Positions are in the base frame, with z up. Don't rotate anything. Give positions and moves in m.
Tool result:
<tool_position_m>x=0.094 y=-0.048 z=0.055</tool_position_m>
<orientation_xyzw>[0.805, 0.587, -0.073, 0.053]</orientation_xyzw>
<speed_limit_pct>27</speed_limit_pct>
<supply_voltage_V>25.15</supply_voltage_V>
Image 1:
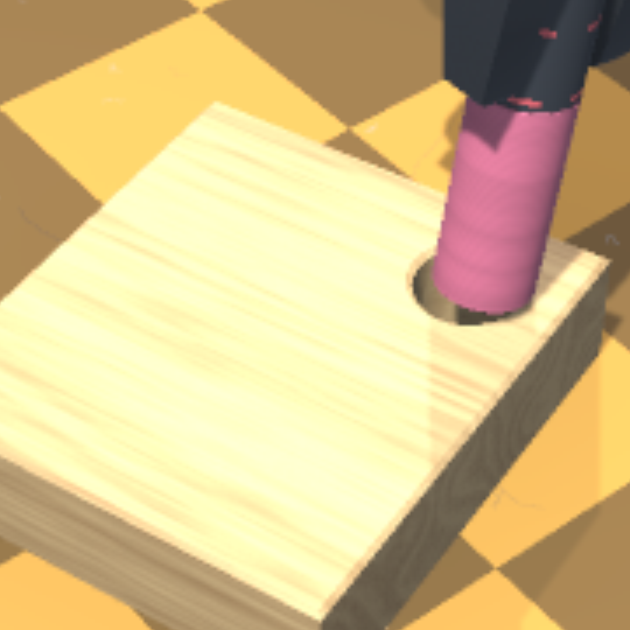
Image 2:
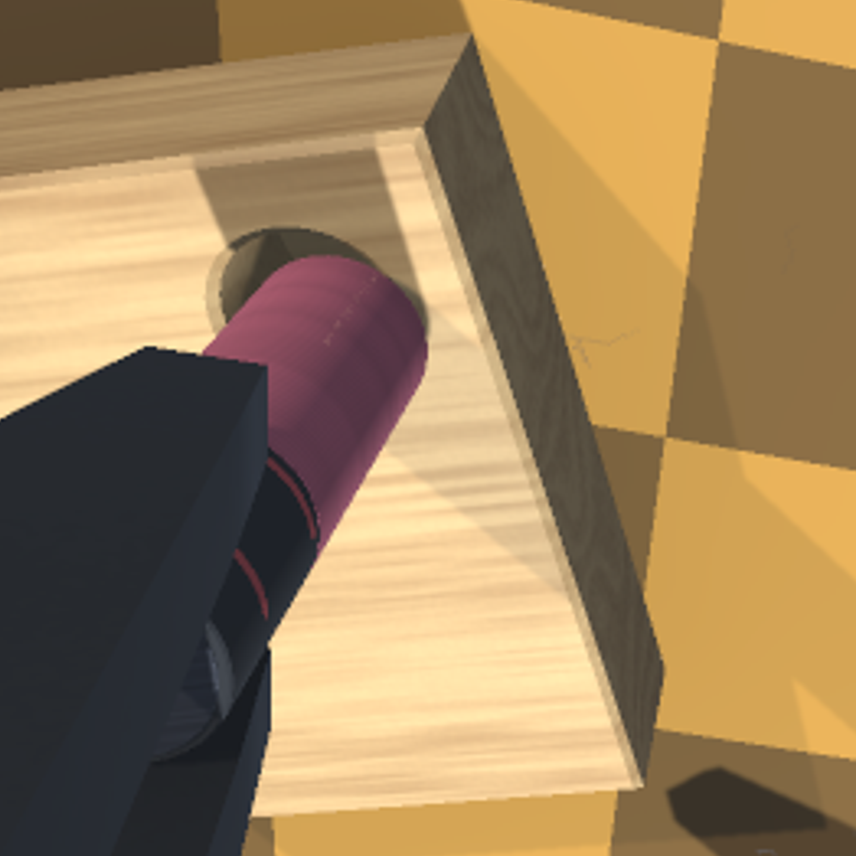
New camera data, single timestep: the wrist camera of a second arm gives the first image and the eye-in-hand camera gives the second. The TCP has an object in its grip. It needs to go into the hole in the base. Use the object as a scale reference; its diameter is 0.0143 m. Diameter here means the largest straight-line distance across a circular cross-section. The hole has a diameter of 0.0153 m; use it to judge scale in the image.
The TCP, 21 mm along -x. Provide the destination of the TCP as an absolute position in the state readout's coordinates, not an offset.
x=0.073 y=-0.048 z=0.055

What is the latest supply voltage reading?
25.15 V

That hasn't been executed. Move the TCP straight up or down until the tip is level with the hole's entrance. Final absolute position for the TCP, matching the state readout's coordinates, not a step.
x=0.094 y=-0.048 z=0.053
